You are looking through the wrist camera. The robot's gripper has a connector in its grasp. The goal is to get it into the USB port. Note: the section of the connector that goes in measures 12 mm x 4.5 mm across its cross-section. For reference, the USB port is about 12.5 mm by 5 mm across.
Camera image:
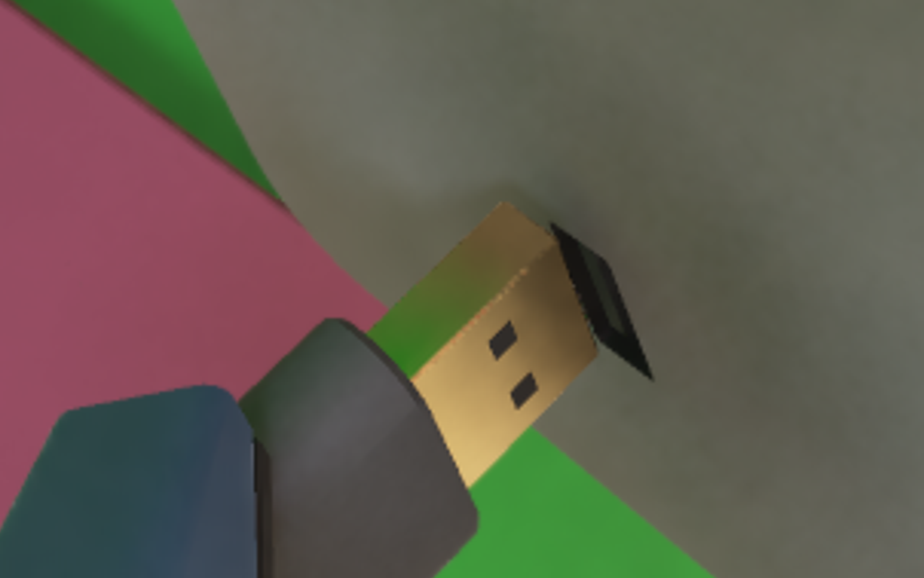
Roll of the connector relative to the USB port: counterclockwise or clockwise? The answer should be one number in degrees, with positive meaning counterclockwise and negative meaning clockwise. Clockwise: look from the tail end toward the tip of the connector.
-3
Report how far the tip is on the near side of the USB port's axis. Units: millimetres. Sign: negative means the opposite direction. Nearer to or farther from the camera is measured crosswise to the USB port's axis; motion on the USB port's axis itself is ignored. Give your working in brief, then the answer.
Tip at (553, 276), USB port at (602, 302)
Gap along the axis ≈ 2.4 mm
Pushed straight in, it lands at (581, 249)
Its miss has a component of 21.5 px to the near side
Scale that way ≈ 4.8 px/mm
Offset = 21.5 / 4.8 = 4.5 mm
Final answer: 4.5
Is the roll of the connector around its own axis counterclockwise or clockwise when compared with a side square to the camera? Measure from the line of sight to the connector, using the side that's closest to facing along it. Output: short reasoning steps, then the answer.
Across its tip, its midline runs from (526, 256) to (581, 297)
Square to the camera, that would run from (526, 247) to (581, 306)
So it's rolled about 32° counterclockwise
Final answer: counterclockwise
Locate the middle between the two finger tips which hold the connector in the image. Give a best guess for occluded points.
(241, 555)
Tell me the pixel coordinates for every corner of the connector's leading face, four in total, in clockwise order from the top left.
(503, 196), (559, 237), (602, 354), (548, 312)
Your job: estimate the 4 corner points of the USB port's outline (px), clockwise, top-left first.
(547, 218), (608, 261), (656, 384), (597, 339)
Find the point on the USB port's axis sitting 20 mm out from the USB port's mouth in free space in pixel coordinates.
(366, 541)
